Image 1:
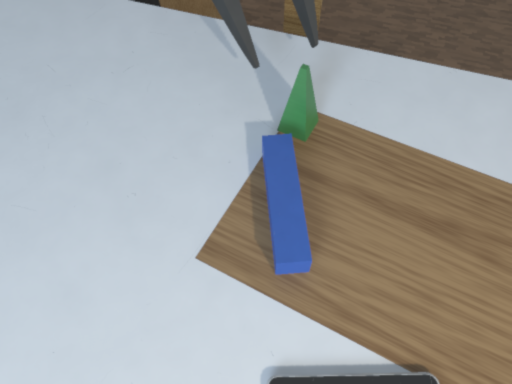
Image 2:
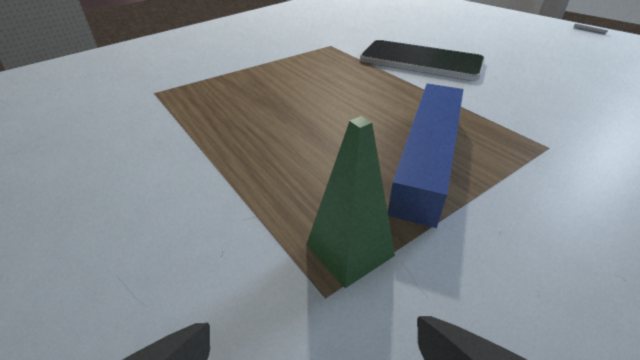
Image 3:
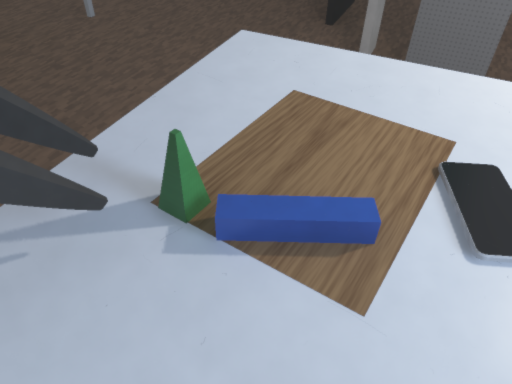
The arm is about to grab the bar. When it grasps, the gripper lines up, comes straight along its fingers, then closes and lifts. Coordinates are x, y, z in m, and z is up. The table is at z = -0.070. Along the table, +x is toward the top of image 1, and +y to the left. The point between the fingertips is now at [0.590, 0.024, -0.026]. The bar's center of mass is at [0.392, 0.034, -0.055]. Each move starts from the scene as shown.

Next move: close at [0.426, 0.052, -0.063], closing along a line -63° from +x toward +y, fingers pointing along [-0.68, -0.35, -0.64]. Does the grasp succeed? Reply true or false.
false

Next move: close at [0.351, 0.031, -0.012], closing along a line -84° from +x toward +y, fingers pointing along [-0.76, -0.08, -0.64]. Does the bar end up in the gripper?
No

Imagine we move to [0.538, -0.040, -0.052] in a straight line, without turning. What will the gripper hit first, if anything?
The pyramid

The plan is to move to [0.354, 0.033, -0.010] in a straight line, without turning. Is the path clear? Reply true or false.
false

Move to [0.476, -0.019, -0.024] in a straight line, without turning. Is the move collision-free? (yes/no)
yes
